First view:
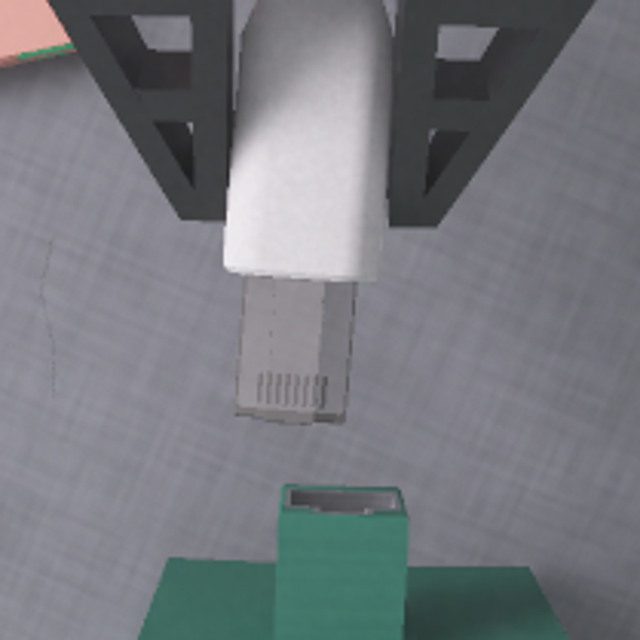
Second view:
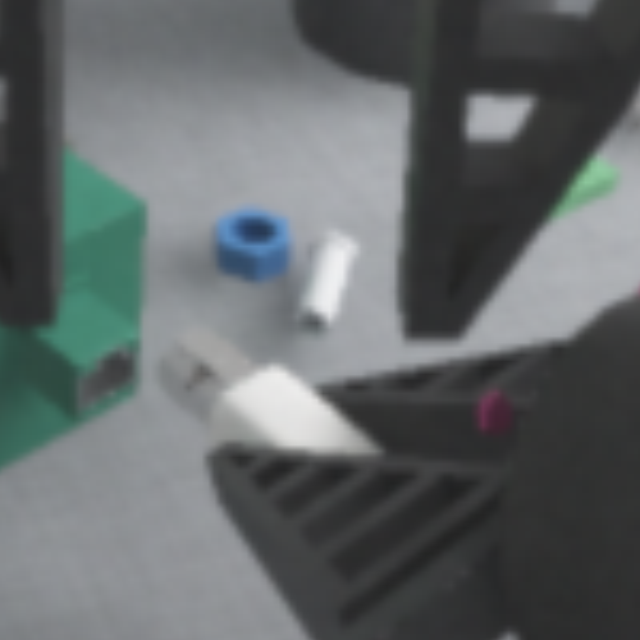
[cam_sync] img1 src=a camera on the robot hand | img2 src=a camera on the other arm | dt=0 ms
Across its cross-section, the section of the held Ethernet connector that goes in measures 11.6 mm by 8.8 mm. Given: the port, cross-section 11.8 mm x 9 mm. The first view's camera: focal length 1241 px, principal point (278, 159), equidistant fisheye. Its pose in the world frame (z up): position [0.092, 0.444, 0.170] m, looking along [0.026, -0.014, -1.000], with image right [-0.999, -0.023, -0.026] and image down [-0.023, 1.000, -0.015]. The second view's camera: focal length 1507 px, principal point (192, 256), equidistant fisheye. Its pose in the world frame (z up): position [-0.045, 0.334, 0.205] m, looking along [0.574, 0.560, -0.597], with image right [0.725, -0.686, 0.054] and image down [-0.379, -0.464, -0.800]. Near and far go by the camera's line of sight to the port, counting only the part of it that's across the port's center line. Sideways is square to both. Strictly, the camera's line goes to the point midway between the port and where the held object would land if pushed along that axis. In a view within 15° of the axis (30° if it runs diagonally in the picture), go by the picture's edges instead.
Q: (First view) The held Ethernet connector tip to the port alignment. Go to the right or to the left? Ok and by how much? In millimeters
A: 6.1 mm right
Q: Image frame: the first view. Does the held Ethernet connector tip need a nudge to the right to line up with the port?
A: yes
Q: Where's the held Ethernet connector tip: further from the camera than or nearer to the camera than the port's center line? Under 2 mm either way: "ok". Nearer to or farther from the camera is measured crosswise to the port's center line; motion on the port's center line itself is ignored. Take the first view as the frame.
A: nearer
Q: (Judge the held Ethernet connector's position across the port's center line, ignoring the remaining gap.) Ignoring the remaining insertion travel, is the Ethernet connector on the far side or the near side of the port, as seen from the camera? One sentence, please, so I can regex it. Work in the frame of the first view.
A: It is on the near side.
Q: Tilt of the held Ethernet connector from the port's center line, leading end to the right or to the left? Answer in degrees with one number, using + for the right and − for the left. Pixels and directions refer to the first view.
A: -2
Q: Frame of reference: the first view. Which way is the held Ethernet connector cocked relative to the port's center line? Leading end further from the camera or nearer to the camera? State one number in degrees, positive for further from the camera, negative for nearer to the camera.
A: -1
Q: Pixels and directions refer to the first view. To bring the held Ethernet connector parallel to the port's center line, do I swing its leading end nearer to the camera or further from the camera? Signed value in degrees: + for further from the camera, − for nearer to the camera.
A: 1
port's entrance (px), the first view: (342, 499)
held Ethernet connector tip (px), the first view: (289, 415)
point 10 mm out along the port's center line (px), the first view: (346, 415)
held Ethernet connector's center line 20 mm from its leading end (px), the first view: (304, 227)
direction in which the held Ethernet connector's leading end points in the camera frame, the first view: [-0.08, 1.00, -0.03]
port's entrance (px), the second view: (109, 378)
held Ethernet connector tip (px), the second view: (183, 356)
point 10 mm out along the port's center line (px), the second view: (147, 408)
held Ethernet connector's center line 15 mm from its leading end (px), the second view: (242, 405)
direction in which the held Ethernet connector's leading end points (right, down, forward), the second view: [-0.65, -0.50, 0.58]
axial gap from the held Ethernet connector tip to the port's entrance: 11.6 mm
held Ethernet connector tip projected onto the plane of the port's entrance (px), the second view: (138, 322)
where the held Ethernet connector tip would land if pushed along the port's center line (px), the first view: (286, 520)
